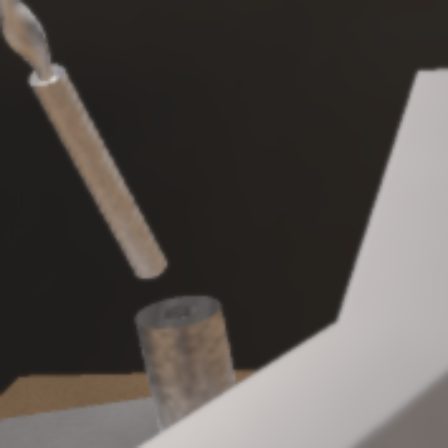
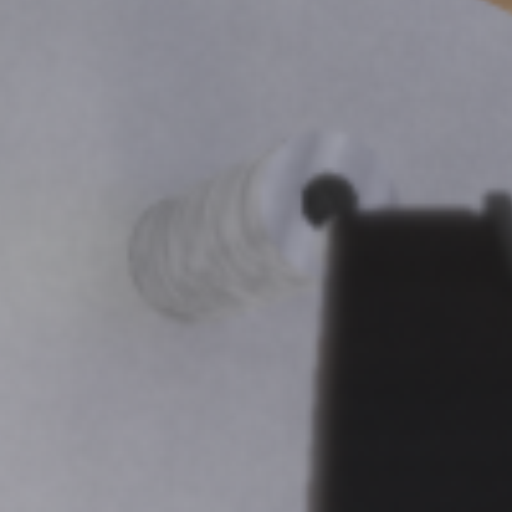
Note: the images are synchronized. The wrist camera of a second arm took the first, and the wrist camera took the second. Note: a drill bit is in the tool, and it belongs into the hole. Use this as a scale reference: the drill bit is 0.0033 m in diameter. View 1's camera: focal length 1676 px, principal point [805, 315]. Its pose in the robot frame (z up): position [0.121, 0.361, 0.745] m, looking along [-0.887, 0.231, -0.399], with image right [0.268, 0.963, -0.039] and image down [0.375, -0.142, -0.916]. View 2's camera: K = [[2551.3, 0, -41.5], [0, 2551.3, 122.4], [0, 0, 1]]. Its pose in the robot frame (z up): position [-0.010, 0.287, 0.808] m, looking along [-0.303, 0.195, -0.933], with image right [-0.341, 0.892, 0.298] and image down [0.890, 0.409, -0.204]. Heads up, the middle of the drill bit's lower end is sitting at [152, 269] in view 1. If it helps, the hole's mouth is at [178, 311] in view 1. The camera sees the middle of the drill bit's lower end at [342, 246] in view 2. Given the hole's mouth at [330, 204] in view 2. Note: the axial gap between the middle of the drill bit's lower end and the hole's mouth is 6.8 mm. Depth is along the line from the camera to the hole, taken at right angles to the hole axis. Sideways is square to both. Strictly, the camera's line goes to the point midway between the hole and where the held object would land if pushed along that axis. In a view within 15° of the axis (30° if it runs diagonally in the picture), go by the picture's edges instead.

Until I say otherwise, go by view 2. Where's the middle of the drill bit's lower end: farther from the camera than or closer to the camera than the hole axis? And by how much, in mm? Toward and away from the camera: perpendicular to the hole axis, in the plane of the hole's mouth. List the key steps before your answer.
View 2: leading end at [342, 246], hole at [330, 204]
View 1: leading end at [152, 269], hole at [178, 311]
Let g be the gap along the axis, d the offset away from view 2's camera, and s the offset downward in view 2
s ≈ 2.5 mm
In view 2 it looks -0.3 mm out along the axis: 0.46 g + 0.89 d - 0.02 s = -0.3
In view 1 it looks 4.8 mm out along the axis: 0.93 g + 0.21 d - 0.29 s = 4.8
Solving: g = 6.8 mm, d = -3.8 mm
So: closer, 3.8 mm
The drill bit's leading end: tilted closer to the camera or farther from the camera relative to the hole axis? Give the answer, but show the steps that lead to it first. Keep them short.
Leading end at [342, 246]
10 mm back along its center line: [373, 257]
If it were straight, that would be at [427, 215]
The difference has a component of 59.2 px closer to the camera
At about 17.27 px/mm, that's 59.2 / 17.27 = 3.4 mm
Its back end leans asin(3.4 / 10) = 20° that way, so its leading end points farther from the camera
So: farther
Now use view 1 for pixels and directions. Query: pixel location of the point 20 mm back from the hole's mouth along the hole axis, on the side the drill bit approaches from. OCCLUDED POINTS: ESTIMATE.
[141, 134]
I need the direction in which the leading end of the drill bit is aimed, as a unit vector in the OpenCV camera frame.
[0.13, 0.71, 0.69]
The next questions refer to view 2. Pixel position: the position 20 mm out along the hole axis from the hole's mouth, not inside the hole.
[500, 135]
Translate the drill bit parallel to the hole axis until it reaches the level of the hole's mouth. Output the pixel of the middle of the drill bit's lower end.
[291, 265]
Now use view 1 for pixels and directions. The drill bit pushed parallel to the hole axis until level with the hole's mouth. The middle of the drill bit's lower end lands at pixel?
[165, 328]
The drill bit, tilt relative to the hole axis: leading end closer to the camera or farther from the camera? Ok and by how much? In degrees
farther, 17°
